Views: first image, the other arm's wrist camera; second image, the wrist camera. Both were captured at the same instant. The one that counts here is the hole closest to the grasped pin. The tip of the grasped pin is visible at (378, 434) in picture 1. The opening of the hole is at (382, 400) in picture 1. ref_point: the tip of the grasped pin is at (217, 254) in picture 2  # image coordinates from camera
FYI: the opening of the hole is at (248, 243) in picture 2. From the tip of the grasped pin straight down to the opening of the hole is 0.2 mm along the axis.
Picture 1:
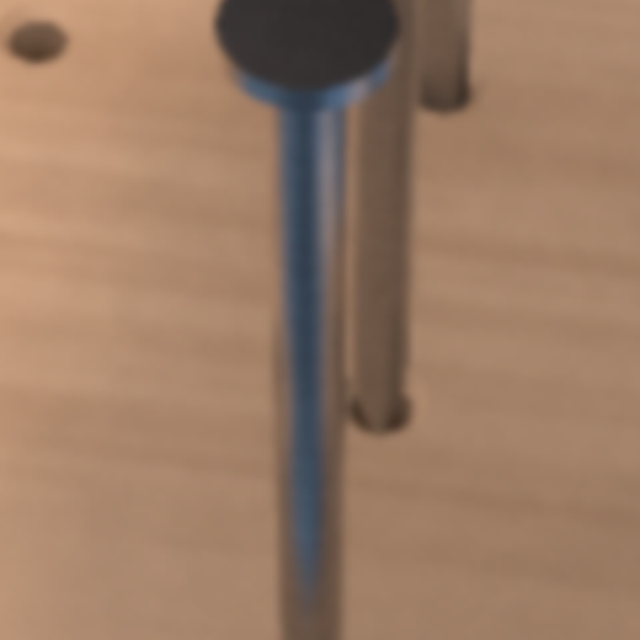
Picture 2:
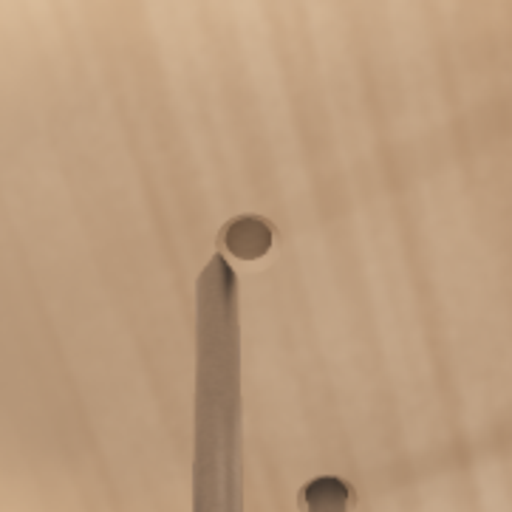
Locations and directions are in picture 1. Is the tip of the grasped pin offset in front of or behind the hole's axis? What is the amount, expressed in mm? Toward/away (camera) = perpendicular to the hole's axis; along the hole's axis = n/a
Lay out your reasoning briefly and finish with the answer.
Picture 1: tip at (378, 434), hole at (382, 400)
Picture 2: tip at (217, 254), hole at (248, 243)
Let g be the gap along the axis, d the offset away from picture 1's camera, and s the offset to the right in picture 1
s ≈ -0.2 mm
In picture 1 it looks -1.8 mm out along the axis: 0.64 g + 0.77 d = -1.8
In picture 2 it looks -2.3 mm across the axis (right is positive): 0.93 d + 0.36 s = -2.3
Solving: g = 0.1 mm, d = -2.4 mm
So: in front, 2.4 mm

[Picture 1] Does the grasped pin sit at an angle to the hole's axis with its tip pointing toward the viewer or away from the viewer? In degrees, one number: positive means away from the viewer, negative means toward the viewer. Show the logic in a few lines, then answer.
If it were straight, the grasped pin would be seen about 39° from end-on
It's seen about 39° from end-on
Its tail end leans 39 - 39 = 0°
So: 0

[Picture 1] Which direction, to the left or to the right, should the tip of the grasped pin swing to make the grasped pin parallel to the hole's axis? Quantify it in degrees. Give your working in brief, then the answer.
Tip at (378, 434)
20 mm back along its center line: (384, 172)
If it were straight, that would be at (384, 172)
The difference has a component of 0.0 px to the right
At about 20.63 px/mm, that's 0.0 / 20.63 = 0.0 mm
Its tail end leans asin(0.0 / 20) = 0° that way
So: 0°
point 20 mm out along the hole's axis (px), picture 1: (388, 137)
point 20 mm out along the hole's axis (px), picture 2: (253, 382)
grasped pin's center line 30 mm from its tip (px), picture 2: (217, 478)
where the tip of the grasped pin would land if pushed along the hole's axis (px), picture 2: (217, 253)
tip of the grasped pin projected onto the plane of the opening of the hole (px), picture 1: (378, 436)
